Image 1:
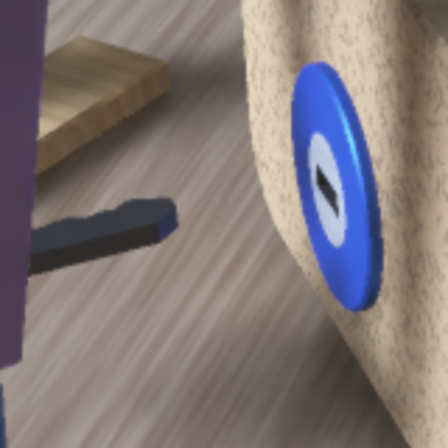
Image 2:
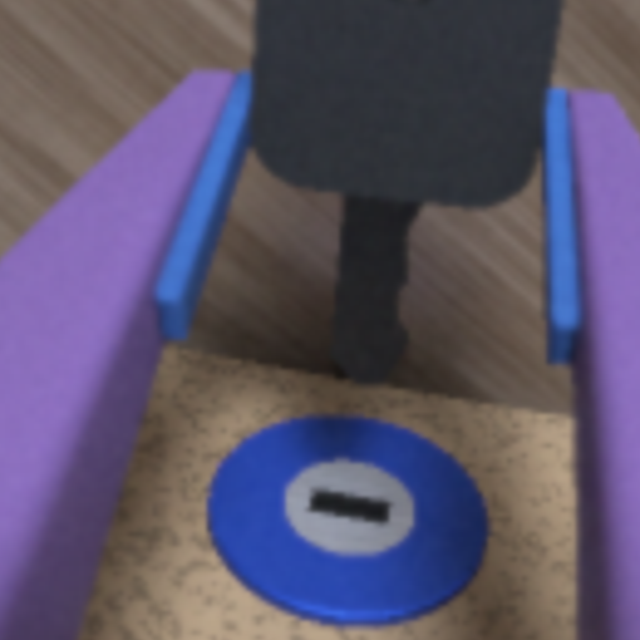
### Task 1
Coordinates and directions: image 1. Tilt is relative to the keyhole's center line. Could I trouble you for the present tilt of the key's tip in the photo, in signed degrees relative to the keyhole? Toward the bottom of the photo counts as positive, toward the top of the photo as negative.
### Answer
-3°
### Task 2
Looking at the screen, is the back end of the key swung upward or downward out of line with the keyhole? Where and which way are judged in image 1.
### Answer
downward
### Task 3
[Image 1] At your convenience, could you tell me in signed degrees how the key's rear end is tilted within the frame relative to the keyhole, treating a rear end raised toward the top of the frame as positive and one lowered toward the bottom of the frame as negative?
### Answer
-3°
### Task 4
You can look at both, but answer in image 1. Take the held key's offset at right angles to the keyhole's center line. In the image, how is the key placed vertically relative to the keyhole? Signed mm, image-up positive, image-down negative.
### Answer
+1 mm
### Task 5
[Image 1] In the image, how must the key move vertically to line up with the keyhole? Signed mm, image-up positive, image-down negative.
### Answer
-1 mm
